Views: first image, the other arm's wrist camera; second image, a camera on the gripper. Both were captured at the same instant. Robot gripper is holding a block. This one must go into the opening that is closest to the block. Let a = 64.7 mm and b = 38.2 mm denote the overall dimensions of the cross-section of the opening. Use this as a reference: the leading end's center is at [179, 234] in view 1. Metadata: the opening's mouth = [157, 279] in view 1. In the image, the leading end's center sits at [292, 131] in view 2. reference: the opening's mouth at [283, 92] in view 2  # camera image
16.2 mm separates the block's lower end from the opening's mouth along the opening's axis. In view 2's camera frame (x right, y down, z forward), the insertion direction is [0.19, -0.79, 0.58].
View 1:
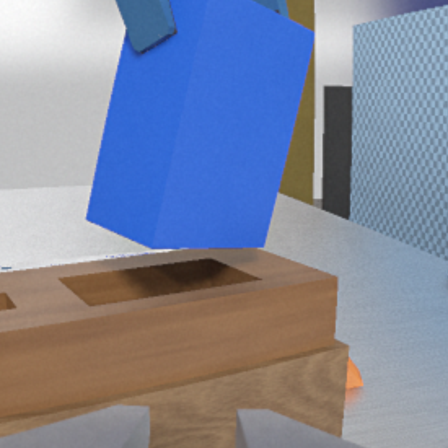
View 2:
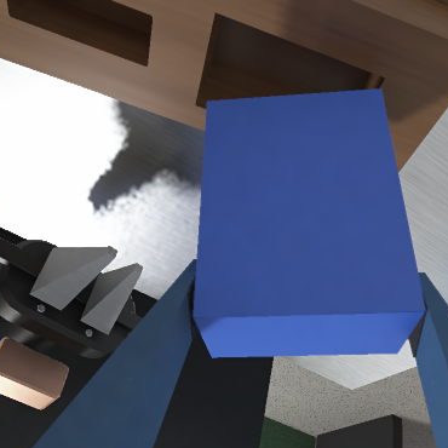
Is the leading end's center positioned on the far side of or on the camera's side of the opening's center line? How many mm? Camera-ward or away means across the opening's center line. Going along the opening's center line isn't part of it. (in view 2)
4.6 mm to the far side
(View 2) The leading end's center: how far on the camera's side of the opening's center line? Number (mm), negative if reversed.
-4.6
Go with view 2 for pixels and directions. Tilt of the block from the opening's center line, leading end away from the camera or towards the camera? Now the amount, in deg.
7° towards
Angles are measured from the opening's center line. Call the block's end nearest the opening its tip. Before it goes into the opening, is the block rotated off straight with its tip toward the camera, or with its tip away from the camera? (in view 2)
It's rotated with its tip toward the camera.
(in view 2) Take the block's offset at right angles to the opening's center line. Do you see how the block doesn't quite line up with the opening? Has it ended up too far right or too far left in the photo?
It's ended up too far right.
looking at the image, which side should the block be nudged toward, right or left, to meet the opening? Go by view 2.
left
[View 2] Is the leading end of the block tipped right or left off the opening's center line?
left
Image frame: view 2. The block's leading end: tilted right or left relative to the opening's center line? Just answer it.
left
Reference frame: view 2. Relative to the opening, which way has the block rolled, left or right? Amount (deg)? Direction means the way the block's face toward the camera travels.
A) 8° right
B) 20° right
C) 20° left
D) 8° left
C
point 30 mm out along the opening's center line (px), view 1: [156, 196]
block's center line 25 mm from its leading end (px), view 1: [194, 165]
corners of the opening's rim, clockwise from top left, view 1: [56, 278], [210, 257], [262, 279], [89, 306]
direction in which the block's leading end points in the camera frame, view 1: [-0.22, 0.95, 0.21]
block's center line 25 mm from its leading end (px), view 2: [295, 183]
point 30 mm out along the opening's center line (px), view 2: [272, 139]
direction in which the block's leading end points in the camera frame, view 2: [0.01, -0.88, 0.47]
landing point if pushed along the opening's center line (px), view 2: [297, 106]
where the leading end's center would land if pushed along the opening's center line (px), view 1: [179, 278]
